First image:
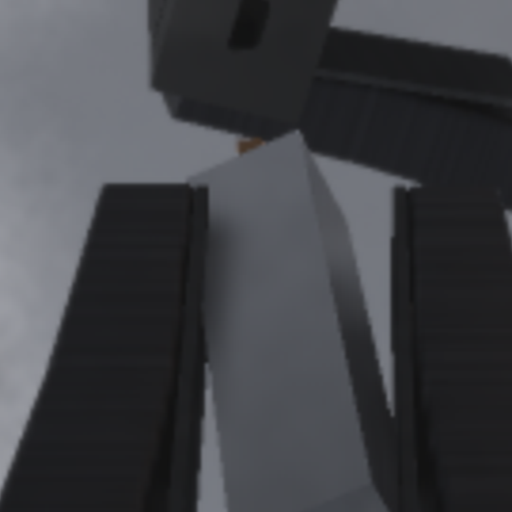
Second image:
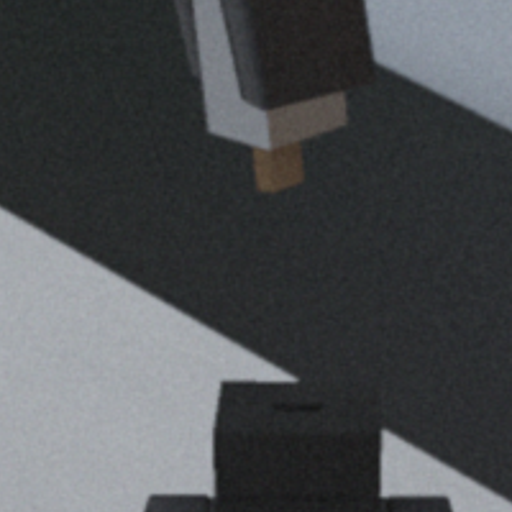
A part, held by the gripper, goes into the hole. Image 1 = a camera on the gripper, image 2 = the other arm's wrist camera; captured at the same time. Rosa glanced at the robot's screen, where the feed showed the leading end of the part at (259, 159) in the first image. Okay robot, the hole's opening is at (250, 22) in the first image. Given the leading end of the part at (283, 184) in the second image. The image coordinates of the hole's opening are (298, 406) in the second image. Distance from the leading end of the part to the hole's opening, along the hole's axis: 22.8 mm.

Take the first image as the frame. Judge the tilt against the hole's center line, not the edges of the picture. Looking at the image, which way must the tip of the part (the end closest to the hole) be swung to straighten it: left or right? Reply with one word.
right

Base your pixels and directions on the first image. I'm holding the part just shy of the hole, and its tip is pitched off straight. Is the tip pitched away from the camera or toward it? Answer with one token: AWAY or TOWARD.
TOWARD

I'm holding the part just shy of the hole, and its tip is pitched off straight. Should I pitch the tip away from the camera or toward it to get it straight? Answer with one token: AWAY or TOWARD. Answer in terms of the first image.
AWAY

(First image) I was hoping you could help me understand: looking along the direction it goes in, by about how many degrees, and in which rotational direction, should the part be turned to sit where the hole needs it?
41° clockwise

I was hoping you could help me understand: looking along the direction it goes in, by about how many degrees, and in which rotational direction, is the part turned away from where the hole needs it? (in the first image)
41° counterclockwise

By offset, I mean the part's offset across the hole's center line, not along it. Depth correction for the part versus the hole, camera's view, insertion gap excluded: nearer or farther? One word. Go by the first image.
nearer
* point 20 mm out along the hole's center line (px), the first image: (262, 127)
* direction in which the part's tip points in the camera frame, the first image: [-0.15, -0.54, 0.83]
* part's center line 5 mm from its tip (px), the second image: (278, 133)
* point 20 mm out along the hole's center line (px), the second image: (298, 213)
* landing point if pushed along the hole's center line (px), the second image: (284, 406)
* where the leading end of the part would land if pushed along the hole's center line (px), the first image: (246, 37)

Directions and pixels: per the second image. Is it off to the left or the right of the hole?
left

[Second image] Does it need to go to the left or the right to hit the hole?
right
